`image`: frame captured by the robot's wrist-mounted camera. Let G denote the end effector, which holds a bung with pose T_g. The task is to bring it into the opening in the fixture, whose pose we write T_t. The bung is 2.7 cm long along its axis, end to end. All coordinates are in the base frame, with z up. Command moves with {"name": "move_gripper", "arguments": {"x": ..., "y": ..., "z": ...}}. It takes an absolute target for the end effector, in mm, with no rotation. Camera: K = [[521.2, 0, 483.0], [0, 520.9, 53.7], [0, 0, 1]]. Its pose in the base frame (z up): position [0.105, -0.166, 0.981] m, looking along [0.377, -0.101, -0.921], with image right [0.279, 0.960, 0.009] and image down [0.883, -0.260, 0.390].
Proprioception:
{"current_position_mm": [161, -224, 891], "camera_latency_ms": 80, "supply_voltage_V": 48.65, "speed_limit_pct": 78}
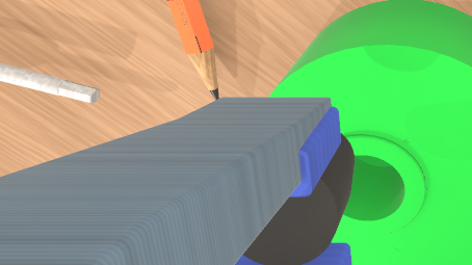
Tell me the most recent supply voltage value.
48.65 V

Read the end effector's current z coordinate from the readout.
891 mm
